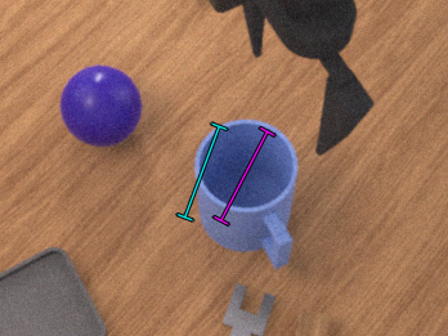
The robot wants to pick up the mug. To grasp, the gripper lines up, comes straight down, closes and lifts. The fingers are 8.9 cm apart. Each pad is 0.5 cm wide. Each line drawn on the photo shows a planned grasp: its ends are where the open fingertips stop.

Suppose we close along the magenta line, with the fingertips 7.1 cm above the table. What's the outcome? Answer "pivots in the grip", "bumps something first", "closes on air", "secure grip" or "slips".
secure grip
